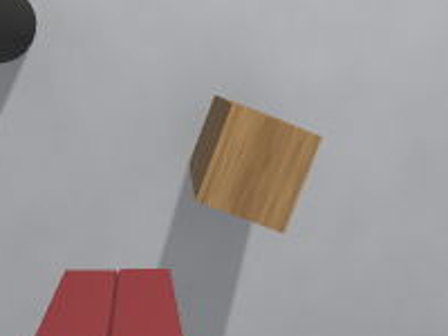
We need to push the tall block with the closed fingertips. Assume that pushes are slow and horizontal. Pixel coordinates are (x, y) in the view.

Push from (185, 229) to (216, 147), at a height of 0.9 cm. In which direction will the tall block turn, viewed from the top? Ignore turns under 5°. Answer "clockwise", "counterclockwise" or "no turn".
clockwise
